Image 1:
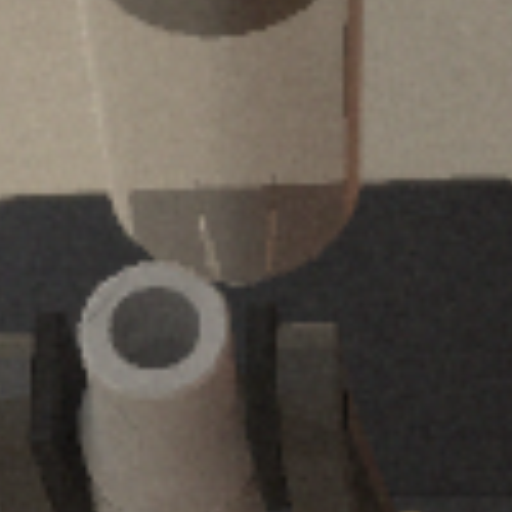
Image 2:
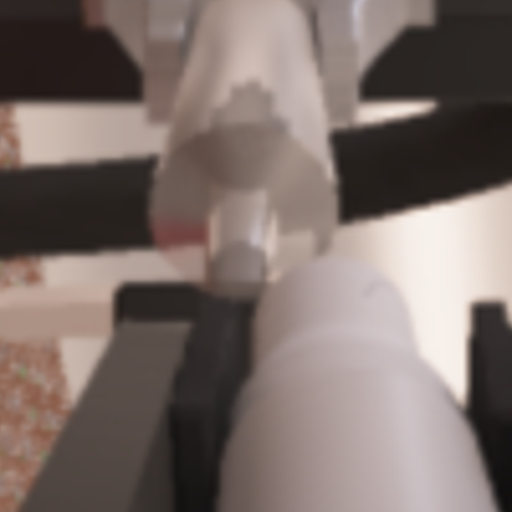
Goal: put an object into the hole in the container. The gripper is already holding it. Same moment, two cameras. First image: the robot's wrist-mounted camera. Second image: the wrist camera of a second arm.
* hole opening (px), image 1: (154, 327)
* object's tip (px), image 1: (240, 257)
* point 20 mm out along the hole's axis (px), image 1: (134, 191)
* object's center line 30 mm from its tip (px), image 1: (222, 13)
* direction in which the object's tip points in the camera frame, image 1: [0.09, 0.53, 0.84]
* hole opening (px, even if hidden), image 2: (332, 327)
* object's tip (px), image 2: (241, 267)
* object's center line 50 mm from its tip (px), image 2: (250, 97)
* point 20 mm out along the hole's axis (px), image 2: (321, 225)
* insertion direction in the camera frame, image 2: [0.07, 0.19, -0.98]
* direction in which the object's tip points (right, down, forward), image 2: [0.07, 0.19, -0.98]
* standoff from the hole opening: 10 mm
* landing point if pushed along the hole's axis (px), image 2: (238, 323)
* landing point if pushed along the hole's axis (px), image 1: (245, 321)

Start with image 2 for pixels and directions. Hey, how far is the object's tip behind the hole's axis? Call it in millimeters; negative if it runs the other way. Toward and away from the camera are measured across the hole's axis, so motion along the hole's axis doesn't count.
-1

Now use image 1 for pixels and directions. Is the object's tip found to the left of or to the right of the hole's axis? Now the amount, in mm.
right, 7 mm

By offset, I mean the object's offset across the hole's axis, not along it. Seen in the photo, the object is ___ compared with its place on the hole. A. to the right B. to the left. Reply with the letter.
A
